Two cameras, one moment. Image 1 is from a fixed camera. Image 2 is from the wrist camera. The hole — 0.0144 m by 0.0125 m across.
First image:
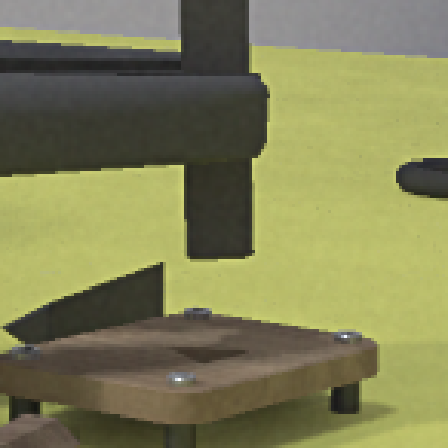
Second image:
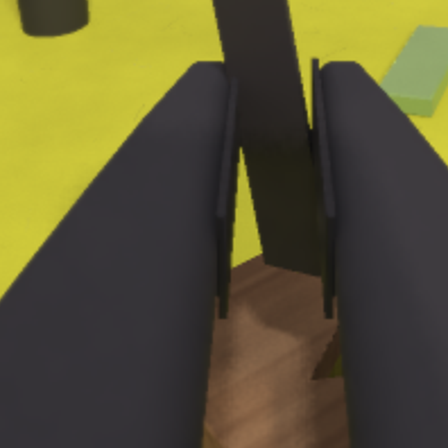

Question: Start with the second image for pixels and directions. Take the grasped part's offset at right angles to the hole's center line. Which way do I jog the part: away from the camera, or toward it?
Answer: toward

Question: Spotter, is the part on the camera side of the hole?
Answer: No

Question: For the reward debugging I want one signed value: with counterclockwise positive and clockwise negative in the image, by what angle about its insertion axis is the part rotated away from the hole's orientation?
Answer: -36°

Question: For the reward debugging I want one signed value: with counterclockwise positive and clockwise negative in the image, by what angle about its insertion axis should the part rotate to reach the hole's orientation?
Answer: 36°

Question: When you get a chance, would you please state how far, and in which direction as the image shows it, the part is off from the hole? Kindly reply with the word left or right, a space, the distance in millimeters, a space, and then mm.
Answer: left 5.8 mm

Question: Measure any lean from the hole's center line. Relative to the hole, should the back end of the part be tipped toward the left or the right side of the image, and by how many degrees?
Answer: Toward the right side, 6 degrees
